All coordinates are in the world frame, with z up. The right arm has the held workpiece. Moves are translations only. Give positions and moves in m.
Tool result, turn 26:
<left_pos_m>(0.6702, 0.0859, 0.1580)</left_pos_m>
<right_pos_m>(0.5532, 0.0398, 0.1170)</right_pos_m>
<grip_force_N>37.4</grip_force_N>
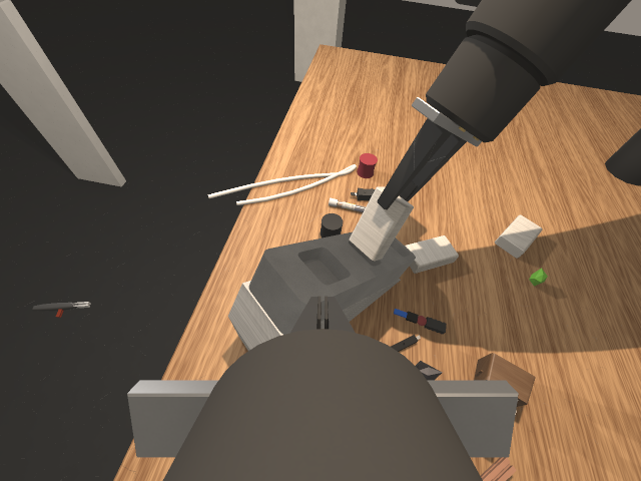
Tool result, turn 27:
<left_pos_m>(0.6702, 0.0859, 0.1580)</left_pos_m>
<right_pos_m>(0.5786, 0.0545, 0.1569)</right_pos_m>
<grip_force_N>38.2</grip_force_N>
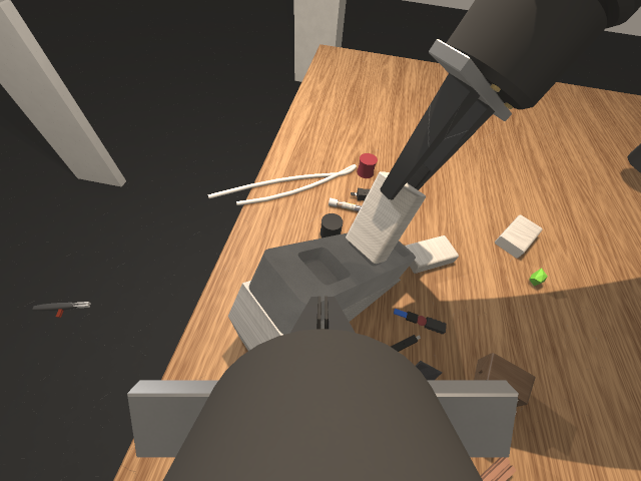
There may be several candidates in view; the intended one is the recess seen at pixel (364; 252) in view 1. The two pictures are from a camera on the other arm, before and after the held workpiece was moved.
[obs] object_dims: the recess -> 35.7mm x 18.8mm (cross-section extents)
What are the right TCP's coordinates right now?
(0.5786, 0.0545, 0.1569)
